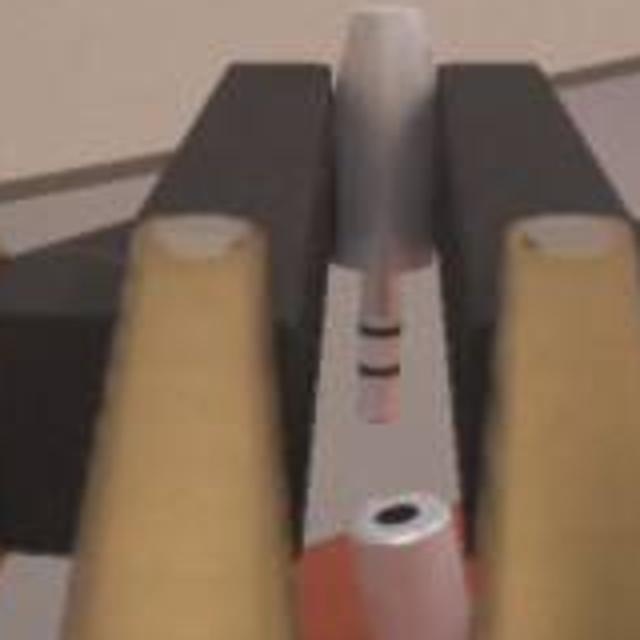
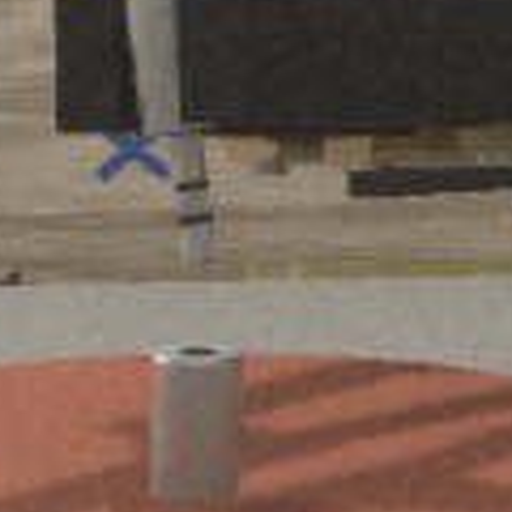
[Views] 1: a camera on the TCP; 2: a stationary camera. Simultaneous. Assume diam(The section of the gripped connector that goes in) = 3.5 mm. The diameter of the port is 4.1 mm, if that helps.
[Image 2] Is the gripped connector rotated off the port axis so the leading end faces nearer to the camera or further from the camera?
nearer
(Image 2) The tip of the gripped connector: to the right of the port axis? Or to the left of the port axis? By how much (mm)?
0.0 mm
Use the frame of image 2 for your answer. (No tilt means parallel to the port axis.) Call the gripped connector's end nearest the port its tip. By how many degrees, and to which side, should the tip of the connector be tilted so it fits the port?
9° to the left
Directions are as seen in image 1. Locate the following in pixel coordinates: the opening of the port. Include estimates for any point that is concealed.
(396, 515)
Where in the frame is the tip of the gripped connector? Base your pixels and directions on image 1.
(377, 417)
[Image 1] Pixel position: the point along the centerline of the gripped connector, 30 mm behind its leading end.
(387, 65)
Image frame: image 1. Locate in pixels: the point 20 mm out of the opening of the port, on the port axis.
(354, 300)
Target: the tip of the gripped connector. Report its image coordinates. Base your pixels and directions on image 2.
(201, 263)
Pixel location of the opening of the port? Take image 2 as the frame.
(198, 352)
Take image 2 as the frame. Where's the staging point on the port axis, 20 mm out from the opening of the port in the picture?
(203, 162)
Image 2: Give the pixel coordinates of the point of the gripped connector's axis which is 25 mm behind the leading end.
(170, 25)
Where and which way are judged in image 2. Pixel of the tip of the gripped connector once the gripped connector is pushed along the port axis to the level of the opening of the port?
(199, 352)
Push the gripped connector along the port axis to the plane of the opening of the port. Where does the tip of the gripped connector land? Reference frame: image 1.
(396, 515)
